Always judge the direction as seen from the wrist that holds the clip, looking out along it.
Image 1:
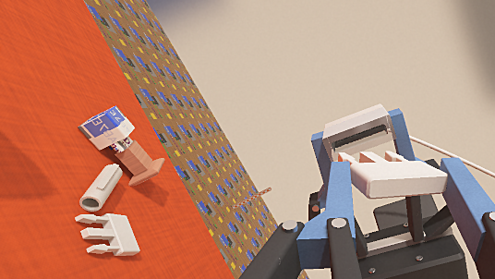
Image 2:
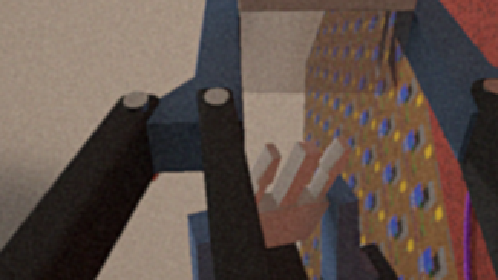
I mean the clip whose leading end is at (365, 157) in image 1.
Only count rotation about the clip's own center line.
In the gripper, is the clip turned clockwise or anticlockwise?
Clockwise
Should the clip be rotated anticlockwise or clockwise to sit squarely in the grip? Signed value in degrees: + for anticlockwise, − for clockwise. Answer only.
5.2
